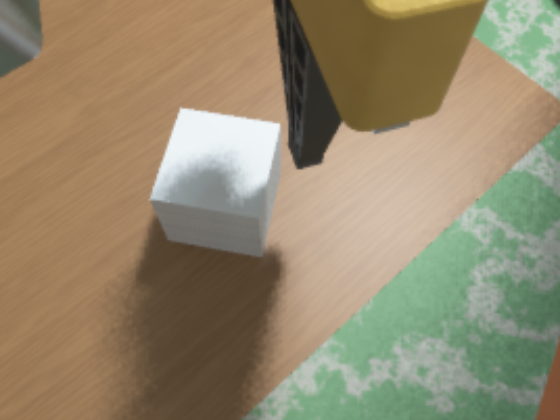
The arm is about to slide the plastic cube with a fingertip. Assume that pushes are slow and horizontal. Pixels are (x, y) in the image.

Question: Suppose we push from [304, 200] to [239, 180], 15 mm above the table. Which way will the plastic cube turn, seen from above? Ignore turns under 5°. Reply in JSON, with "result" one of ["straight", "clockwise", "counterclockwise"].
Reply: {"result": "counterclockwise"}

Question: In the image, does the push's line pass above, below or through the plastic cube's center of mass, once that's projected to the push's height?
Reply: Above it

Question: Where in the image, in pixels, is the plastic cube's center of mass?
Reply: [222, 184]

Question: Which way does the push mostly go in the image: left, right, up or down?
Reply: left
